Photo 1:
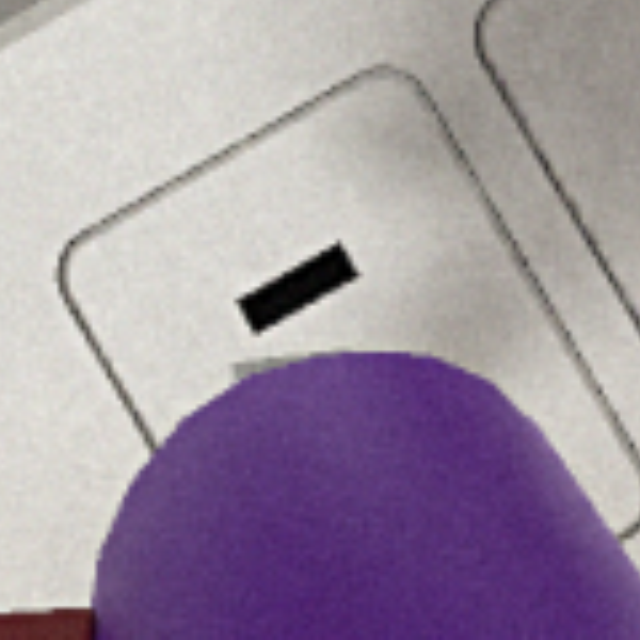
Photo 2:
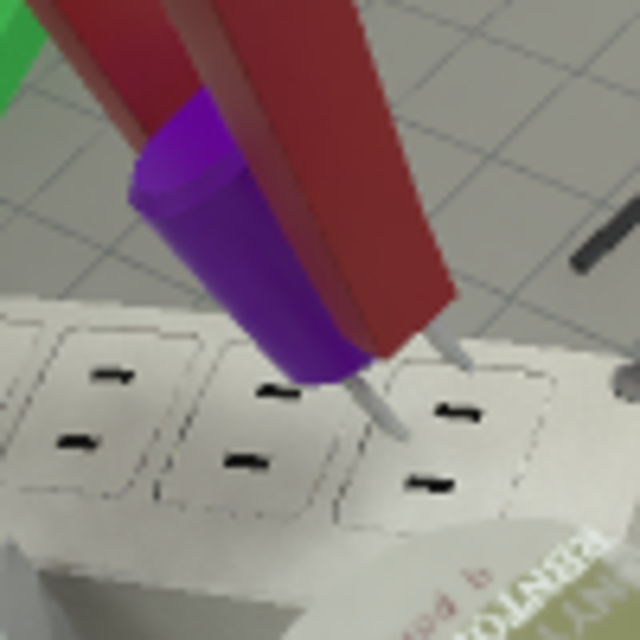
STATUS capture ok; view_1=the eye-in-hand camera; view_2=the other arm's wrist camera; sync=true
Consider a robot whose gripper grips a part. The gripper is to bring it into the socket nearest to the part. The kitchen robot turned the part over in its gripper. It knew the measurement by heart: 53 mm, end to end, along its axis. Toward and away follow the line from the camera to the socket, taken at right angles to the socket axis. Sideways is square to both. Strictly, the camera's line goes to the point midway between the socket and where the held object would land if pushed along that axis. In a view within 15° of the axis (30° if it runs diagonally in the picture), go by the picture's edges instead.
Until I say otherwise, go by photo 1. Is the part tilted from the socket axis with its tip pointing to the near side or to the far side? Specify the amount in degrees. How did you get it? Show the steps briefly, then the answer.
Tip at [294, 499]
10 mm back along its center line: [318, 578]
If it were straight, that would be at [255, 623]
The difference has a component of 54.8 px to the near side
At about 20.96 px/mm, that's 54.8 / 20.96 = 2.6 mm
Its tail end leans asin(2.6 / 10) = 15° that way, so its tip points to the far side
Answer: far side, 15 degrees

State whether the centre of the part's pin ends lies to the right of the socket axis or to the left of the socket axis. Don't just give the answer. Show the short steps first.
Tip at [294, 499], socket at [353, 384]
Gap along the axis ≈ 11.8 mm
Pushed straight in, it lands at [331, 380]
Its miss has a component of 21.7 px left
Scale that way ≈ 17.38 px/mm
Offset = 21.7 / 17.38 = 1.2 mm
Answer: left

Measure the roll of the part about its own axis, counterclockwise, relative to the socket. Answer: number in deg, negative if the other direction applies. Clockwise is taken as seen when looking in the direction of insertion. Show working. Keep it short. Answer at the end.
Across its tip, its midline runs from [232, 508] to [354, 491]
Matched to the socket, that would run from [241, 539] to [346, 460]
So it's rolled about 29° clockwise
Answer: -29

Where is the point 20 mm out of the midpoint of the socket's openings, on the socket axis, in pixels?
[288, 603]

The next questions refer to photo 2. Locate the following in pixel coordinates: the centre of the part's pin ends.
[430, 399]

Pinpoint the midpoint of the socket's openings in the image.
[444, 447]

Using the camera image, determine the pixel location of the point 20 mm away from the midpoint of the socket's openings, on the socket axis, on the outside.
[412, 355]

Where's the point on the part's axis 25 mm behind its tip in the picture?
[329, 279]

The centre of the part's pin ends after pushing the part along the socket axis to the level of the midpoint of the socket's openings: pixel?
[448, 453]
